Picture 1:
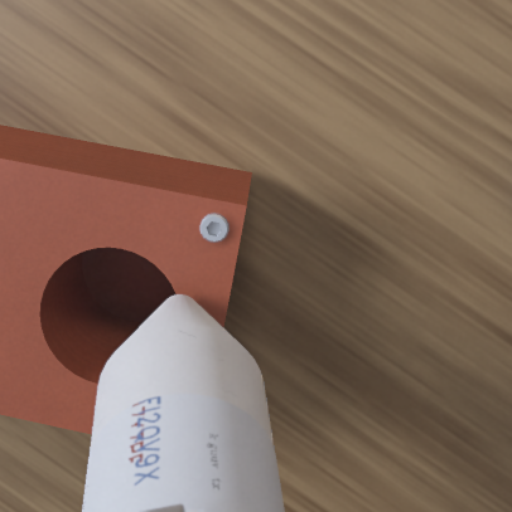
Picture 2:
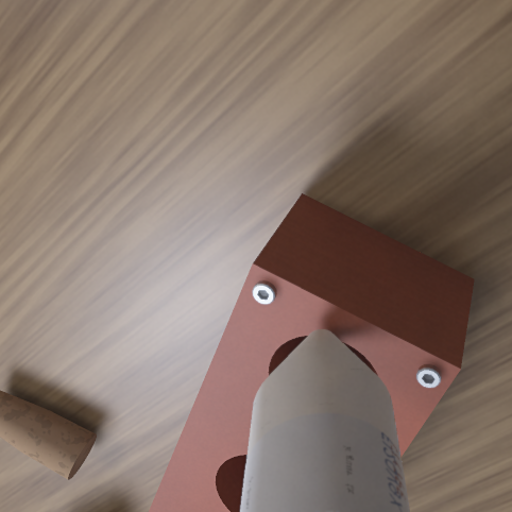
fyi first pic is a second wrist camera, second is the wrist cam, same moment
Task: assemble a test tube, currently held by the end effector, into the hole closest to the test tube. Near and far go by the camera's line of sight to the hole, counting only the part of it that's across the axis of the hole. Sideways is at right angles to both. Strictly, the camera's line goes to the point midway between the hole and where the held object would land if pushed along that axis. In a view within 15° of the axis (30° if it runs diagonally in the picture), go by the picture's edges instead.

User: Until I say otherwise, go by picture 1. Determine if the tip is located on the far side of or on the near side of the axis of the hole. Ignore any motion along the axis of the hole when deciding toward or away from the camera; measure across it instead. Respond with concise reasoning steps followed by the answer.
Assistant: Picture 1: tip at [179, 309], hole at [109, 317]
Picture 2: tip at [321, 341], hole at [324, 384]
Let g be the gap along the axis, d the offset away from picture 1's camera, and s the offset to the right in picture 1
s ≈ 12.3 mm
In picture 1 it looks -8.2 mm out along the axis: 0.38 g + 0.92 d - 0.08 s = -8.2
In picture 2 it looks -8.7 mm out along the axis: 0.68 g + 0.24 d - 0.69 s = -8.7
Solving: g = 2.9 mm, d = -9.0 mm
Answer: Near side

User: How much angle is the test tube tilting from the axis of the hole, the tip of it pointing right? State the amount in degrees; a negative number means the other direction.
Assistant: -12

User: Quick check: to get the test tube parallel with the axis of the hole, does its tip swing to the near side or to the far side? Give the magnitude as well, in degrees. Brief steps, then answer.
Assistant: Tip at [179, 309]
30 mm back along its center line: [181, 411]
If it were straight, that would be at [159, 368]
The difference has a component of 31.8 px to the far side
At about 5.65 px/mm, that's 31.8 / 5.65 = 5.6 mm
Its tail end leans asin(5.6 / 30) = 11° that way, so its tip points to the near side
Answer: 11° to the far side

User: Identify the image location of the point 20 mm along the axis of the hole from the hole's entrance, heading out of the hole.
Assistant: [88, 353]

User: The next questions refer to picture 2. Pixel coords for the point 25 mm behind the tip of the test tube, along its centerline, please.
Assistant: [322, 411]

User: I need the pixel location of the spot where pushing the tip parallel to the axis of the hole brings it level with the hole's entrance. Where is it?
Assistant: [324, 334]

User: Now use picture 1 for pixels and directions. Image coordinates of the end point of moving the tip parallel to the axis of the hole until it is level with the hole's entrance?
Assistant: [181, 305]

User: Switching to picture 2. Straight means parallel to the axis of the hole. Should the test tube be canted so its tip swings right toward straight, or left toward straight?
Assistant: Right
